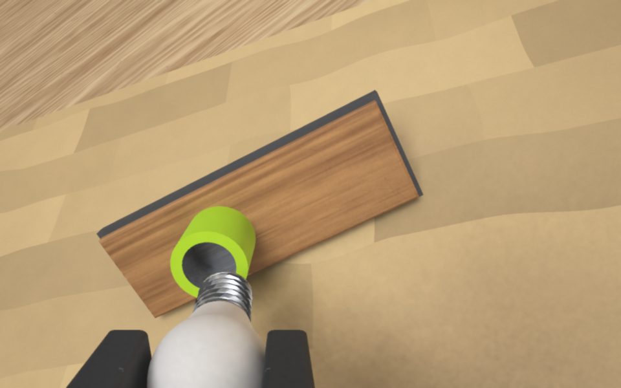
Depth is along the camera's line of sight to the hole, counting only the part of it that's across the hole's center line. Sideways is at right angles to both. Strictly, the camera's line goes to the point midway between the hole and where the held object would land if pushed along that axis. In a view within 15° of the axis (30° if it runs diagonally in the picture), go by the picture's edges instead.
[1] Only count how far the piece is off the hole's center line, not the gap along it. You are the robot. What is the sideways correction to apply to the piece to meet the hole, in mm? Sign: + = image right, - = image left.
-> -6.9 mm

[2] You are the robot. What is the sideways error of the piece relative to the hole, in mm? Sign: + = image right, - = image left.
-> +6.9 mm

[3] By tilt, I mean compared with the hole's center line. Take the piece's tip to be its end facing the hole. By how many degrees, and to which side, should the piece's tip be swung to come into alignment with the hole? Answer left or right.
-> 4 degrees, right
